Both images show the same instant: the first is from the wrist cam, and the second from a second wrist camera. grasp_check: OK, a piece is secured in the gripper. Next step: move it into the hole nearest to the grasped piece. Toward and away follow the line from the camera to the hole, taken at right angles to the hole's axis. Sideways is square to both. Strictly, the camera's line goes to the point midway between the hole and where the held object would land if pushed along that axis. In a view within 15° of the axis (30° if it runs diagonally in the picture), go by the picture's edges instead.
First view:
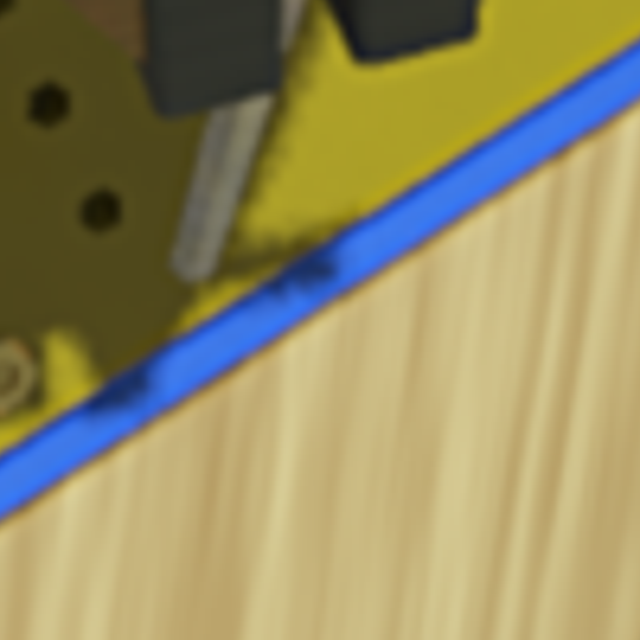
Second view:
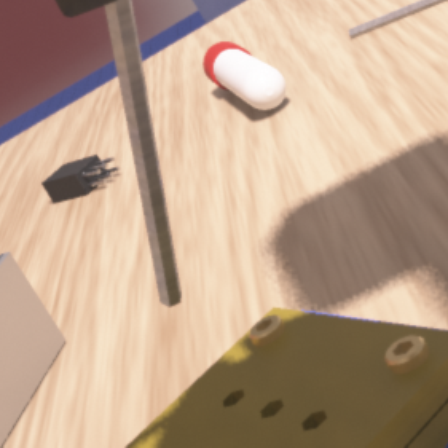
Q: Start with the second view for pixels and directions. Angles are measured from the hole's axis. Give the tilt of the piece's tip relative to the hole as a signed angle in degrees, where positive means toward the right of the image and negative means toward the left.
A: -15°
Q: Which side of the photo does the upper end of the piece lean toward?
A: The right.
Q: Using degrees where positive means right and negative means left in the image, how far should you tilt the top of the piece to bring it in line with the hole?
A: -15°
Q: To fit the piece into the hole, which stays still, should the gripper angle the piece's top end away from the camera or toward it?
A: Angle the top end 30 degrees away from the camera.
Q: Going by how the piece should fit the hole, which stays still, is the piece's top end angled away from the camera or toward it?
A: The top end is angled 30 degrees toward the camera.
